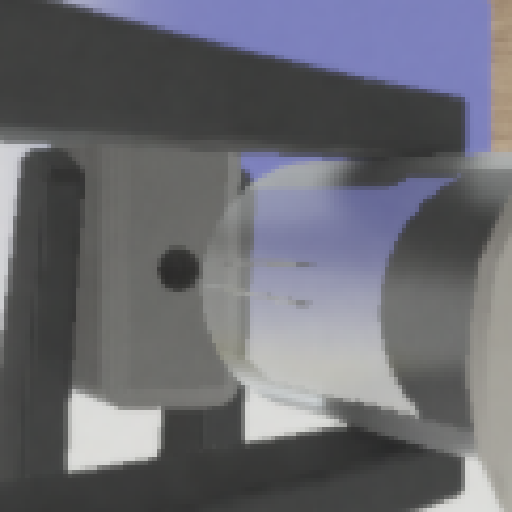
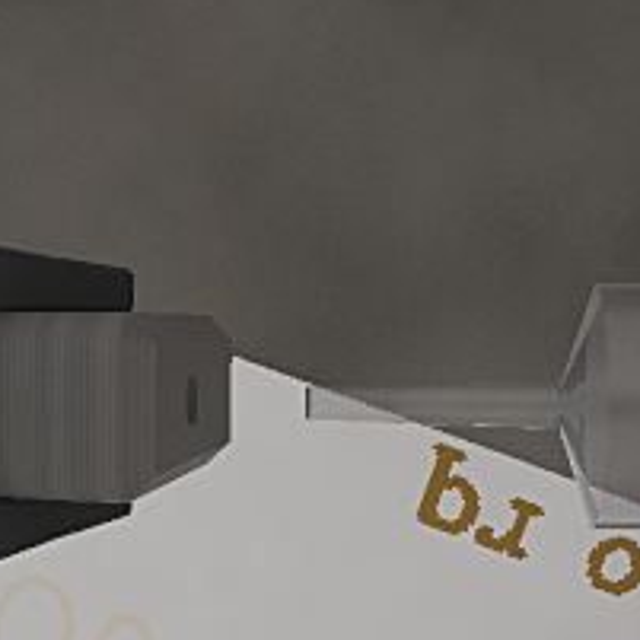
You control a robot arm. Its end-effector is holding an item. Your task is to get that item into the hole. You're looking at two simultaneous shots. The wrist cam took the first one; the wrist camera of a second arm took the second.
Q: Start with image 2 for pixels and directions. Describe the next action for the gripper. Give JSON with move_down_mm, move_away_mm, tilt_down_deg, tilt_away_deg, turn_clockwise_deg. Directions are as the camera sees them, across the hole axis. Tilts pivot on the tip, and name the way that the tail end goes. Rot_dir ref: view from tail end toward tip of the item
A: {"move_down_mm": 0.0, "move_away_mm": 0.0, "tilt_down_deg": 0, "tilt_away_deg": 0, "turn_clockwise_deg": 0}
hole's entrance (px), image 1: (178, 269)
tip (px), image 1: (213, 273)
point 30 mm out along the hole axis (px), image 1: (295, 283)
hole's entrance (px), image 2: (192, 399)
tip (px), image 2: (307, 402)
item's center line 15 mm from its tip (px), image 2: (483, 405)
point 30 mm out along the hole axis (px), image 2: (539, 406)
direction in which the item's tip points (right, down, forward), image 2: [-0.96, -0.01, 0.29]
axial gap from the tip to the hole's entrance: 10.2 mm
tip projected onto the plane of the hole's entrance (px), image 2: (192, 399)
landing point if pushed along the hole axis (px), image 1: (178, 269)

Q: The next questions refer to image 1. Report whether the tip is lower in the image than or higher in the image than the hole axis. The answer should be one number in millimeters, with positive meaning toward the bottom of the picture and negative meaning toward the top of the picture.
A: 0.0
